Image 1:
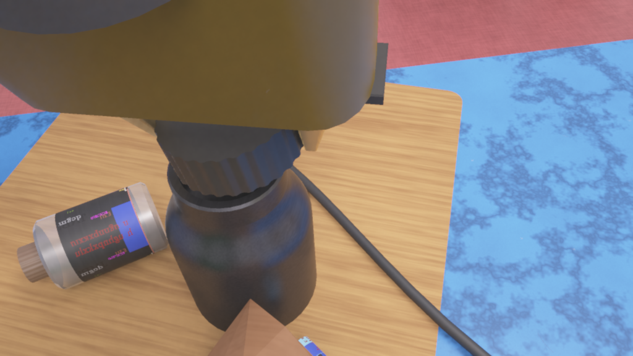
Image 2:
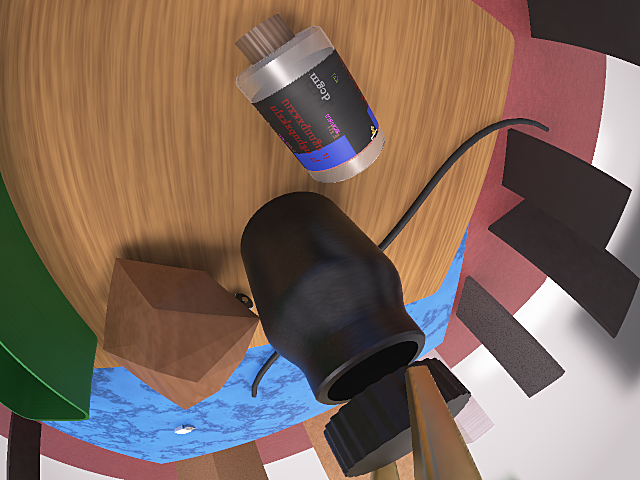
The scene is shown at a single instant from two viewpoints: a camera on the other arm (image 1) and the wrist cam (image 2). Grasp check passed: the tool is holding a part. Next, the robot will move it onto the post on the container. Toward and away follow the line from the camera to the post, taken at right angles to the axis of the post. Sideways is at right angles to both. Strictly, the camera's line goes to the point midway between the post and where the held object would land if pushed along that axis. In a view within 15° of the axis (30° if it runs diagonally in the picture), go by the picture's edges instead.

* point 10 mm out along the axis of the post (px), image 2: [387, 393]

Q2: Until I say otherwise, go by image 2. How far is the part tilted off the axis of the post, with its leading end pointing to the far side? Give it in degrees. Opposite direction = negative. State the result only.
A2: +8

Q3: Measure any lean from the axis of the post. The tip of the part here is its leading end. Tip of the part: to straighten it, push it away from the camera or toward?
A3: Toward

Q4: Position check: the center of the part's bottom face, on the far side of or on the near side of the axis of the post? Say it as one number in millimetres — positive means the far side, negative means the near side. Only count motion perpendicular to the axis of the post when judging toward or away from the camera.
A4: +7
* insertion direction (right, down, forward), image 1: [0.03, 0.65, 0.76]
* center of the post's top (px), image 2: [375, 374]

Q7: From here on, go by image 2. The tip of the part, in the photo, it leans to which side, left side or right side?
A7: left

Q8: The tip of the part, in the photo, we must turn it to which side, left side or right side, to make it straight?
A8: right
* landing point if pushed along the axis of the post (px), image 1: [243, 163]
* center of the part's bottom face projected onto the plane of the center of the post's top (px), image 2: [372, 381]
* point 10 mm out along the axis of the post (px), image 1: [222, 146]

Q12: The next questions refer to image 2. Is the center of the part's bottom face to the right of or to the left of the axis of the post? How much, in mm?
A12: 3 mm left

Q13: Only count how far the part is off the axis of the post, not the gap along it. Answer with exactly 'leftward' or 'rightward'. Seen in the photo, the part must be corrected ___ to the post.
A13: rightward
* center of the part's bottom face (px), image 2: [387, 405]
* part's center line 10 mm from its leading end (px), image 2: [400, 423]
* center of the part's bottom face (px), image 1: [239, 143]
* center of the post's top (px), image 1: [226, 162]
